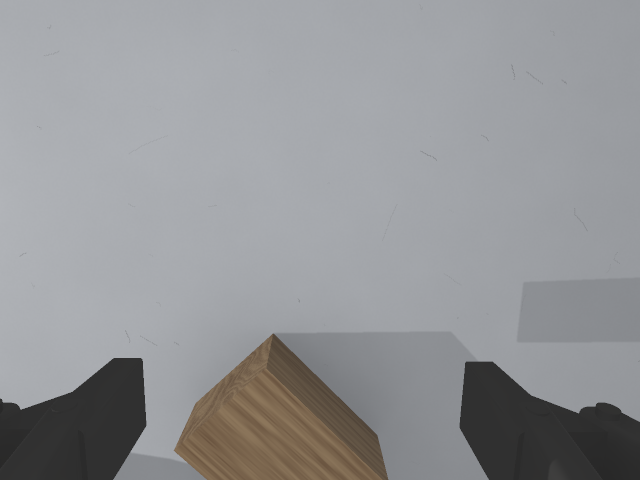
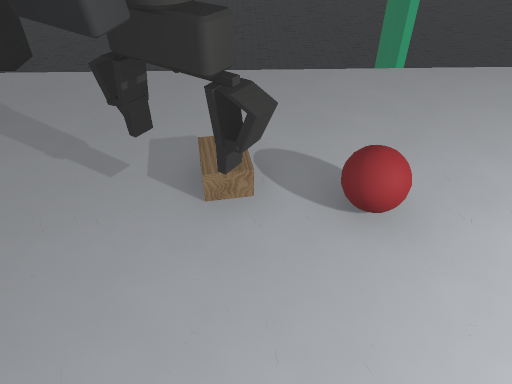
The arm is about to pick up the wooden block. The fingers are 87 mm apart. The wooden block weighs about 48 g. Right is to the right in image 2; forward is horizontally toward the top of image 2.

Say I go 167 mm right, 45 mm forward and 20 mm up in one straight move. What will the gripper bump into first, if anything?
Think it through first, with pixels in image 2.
Path of the gripper's tip: [182, 147] to [380, 99]
Height above the table: 54 mm to 74 mm
Nothing is in the way.
Answer: Nothing
